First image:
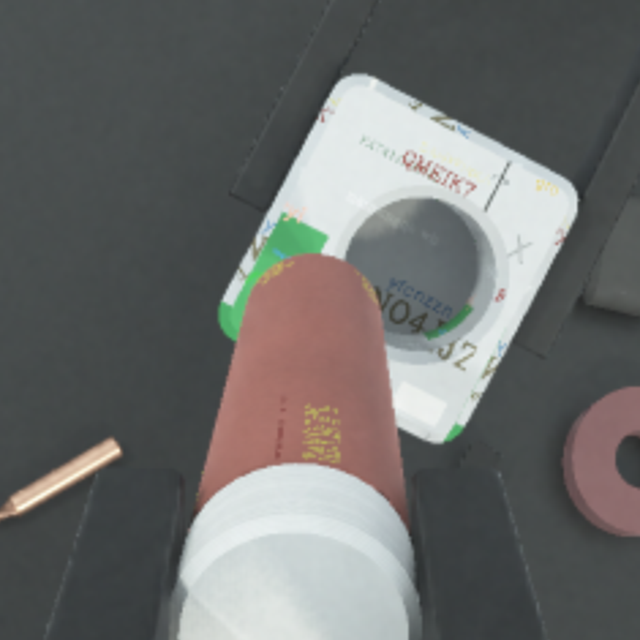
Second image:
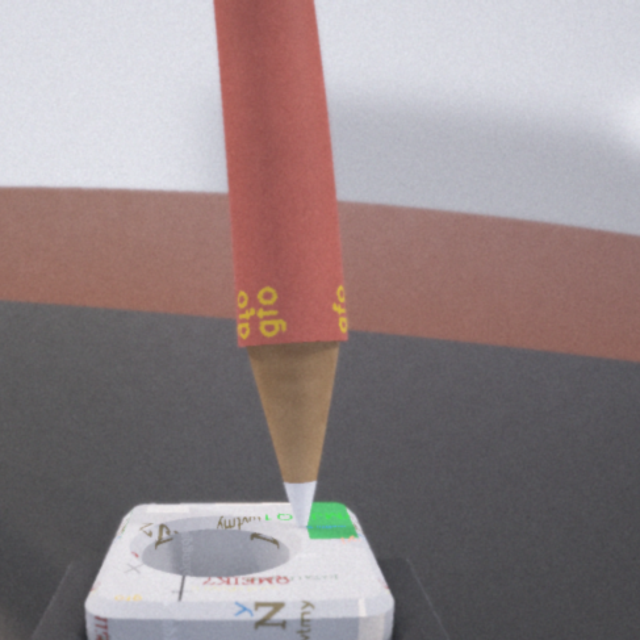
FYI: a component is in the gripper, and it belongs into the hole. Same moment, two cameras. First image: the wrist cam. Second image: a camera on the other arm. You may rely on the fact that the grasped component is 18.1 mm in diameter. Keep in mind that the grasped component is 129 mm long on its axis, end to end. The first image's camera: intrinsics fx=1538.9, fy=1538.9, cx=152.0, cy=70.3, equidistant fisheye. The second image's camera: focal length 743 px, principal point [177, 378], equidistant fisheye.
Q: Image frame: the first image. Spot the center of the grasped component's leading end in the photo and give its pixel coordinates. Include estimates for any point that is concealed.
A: [314, 274]

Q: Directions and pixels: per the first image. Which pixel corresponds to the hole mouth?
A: [420, 275]

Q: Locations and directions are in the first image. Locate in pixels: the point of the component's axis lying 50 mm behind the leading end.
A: [310, 357]

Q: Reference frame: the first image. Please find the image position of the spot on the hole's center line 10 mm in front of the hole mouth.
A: [426, 280]

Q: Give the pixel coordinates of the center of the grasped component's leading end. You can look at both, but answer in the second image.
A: [301, 525]

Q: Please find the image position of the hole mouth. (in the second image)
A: [215, 543]

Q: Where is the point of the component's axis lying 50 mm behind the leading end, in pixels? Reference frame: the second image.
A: [284, 226]

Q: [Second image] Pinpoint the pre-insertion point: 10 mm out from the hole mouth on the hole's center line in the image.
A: [214, 483]

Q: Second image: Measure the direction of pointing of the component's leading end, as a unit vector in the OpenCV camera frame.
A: [0.06, 1.00, 0.02]

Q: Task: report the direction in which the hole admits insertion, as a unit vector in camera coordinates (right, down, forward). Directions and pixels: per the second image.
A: [0.03, 0.99, 0.14]

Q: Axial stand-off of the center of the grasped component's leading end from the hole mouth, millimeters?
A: 0.3 mm

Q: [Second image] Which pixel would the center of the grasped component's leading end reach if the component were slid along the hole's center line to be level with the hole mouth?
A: [301, 526]

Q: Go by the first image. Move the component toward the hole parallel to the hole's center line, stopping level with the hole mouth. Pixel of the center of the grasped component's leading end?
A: [314, 274]

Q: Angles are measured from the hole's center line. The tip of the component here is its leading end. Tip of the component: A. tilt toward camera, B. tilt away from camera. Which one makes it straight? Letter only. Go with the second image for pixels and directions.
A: B

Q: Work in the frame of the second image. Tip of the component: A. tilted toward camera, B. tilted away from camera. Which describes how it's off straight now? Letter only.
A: A

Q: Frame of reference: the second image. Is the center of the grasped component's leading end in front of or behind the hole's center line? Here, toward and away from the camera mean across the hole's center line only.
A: Behind

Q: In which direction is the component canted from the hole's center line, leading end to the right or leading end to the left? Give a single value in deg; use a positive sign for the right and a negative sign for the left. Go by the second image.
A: +3

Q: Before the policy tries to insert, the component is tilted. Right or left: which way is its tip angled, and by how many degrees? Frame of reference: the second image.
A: Right, 3 degrees

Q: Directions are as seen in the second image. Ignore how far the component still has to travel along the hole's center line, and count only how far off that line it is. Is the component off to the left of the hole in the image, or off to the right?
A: It's off to the right.

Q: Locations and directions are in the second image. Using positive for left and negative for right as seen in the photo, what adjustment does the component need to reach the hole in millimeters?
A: +14.1 mm

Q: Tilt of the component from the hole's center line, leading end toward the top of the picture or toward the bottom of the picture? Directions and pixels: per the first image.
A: Up

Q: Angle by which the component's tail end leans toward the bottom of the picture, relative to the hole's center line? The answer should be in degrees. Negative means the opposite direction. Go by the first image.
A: +7
